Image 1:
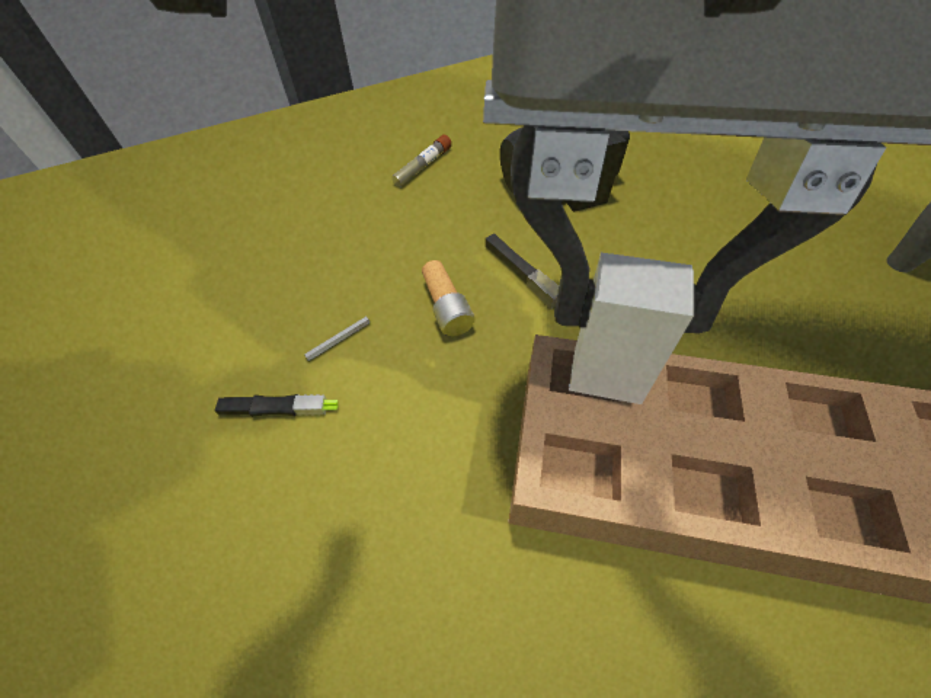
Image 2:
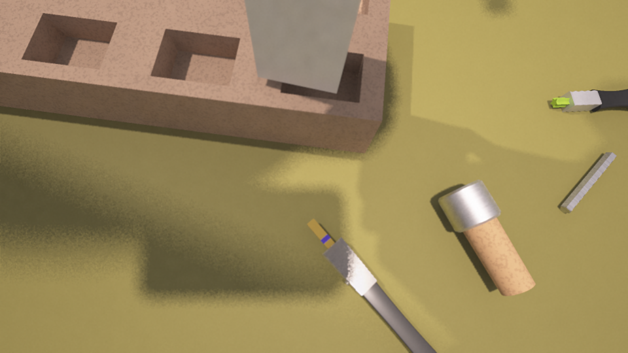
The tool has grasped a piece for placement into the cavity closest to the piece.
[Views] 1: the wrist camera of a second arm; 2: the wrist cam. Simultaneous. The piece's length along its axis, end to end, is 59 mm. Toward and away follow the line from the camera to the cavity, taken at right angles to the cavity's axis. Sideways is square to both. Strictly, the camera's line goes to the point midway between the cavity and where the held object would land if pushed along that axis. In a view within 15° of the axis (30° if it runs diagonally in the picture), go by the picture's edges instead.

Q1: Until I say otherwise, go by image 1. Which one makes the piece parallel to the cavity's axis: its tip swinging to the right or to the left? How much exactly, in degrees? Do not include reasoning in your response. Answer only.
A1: 2.1 degrees left

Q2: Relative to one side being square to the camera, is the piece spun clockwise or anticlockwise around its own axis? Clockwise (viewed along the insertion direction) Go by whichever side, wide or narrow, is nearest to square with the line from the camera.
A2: anticlockwise

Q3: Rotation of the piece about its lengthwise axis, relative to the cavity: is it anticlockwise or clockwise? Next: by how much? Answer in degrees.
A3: 3.8 degrees clockwise

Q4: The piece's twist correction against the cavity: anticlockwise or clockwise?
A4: The twist correction is anticlockwise.

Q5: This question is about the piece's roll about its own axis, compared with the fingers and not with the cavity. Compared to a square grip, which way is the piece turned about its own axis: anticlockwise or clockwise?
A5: clockwise
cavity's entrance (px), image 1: (586, 374)
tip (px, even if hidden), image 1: (606, 376)
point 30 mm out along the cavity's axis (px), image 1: (602, 333)
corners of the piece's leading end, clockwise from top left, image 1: (576, 352), (641, 363), (638, 403), (570, 390)
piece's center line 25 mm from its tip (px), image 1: (620, 342)
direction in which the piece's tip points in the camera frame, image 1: [0.05, 0.56, 0.83]
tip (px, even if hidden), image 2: (303, 62)
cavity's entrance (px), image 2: (323, 72)
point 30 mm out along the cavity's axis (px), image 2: (330, 7)
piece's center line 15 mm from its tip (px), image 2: (304, 32)
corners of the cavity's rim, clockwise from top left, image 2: (288, 44), (364, 54), (359, 103), (280, 92)
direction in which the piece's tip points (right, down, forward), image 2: [-0.07, 0.27, 0.96]
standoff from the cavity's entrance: 2.8 mm
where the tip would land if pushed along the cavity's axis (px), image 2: (303, 67)
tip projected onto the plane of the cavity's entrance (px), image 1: (604, 380)
